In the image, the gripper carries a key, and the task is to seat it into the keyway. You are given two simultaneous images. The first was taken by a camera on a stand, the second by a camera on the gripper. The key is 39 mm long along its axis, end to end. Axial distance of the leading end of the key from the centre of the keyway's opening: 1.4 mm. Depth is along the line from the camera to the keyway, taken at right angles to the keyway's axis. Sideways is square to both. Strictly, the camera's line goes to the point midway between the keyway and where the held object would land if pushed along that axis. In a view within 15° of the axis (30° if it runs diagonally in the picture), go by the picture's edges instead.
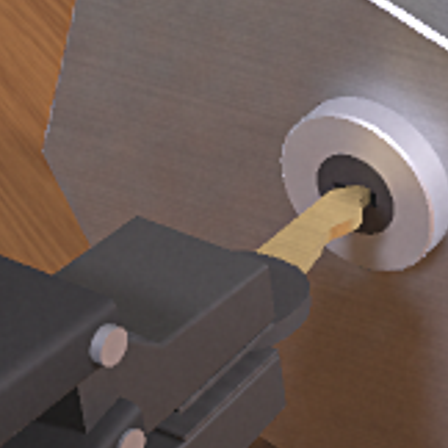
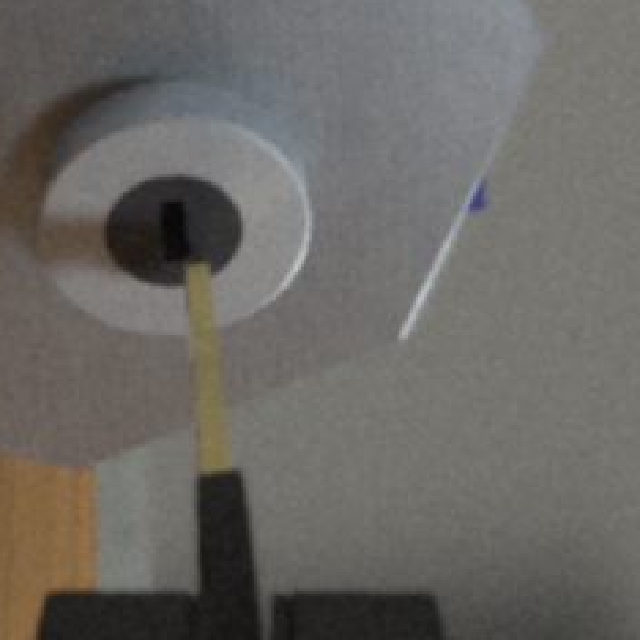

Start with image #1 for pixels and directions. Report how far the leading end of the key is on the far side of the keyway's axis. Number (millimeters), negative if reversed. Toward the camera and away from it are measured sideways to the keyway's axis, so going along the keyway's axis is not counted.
-3.0
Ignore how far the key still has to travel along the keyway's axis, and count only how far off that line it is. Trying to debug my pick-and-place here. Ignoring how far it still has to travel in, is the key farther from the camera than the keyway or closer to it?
Closer
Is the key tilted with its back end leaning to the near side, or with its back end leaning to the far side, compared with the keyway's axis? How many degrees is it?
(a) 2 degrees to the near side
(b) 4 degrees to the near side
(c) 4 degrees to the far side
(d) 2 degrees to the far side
b
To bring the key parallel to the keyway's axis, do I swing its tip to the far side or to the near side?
Near side
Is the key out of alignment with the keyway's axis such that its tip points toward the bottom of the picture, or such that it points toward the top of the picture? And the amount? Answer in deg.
1 degree down
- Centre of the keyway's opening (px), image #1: x=355, y=194
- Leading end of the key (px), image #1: x=363, y=193
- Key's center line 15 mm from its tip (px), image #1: x=300, y=245
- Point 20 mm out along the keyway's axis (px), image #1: x=267, y=270
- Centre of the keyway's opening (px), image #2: x=174, y=231
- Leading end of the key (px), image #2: x=195, y=265
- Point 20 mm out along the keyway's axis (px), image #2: x=172, y=446
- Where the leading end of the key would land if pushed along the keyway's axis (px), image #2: x=194, y=252
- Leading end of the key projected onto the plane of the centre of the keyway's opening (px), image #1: x=369, y=188
